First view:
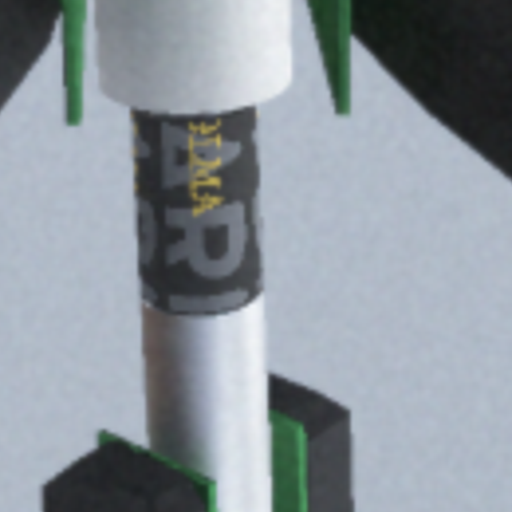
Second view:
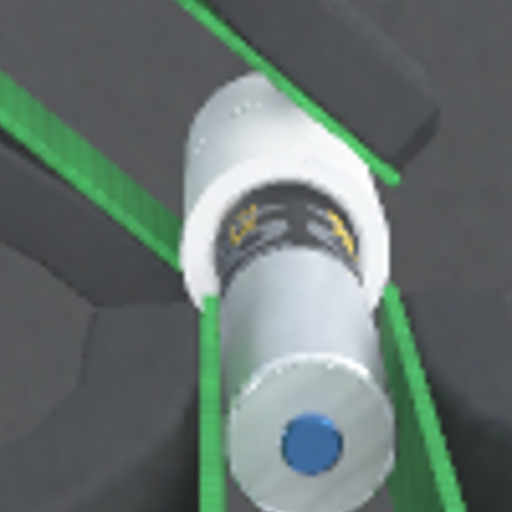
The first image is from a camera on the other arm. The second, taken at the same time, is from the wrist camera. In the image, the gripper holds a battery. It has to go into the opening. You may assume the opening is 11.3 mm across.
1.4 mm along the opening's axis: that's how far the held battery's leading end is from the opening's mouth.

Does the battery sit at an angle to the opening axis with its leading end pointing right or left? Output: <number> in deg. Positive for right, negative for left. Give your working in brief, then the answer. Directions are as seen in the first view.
Leading end at (192, 94)
30 mm back along its center line: (207, 428)
If it were straight, that would be at (208, 428)
The difference has a component of 0.4 px left
At about 11.67 px/mm, that's 0.4 / 11.67 = 0.0 mm
Its back end leans asin(0.0 / 30) = 0° that way
Answer: 0
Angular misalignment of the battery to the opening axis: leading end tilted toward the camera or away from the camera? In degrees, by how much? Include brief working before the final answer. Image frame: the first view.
Leading end at (192, 94)
30 mm back along its center line: (207, 428)
If it were straight, that would be at (208, 428)
The difference has a component of 0.2 px away from the camera
At about 6.11 px/mm, that's 0.2 / 6.11 = 0.0 mm
Its back end leans asin(0.0 / 30) = 0° that way
Answer: 0 degrees
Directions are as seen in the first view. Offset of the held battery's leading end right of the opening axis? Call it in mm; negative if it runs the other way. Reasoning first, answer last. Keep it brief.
Leading end at (192, 94), opening at (194, 79)
Gap along the axis ≈ 1.4 mm
Pushed straight in, it lands at (192, 78)
Its miss has a component of 2.5 px left
Scale that way ≈ 12.08 px/mm
Offset = 2.5 / 12.08 = 0.2 mm
Answer: -0.2
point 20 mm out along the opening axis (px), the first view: (204, 305)
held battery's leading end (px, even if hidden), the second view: (286, 263)
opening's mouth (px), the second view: (286, 255)
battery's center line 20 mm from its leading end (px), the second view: (296, 332)
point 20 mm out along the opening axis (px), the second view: (295, 323)
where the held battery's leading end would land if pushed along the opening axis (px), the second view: (286, 259)
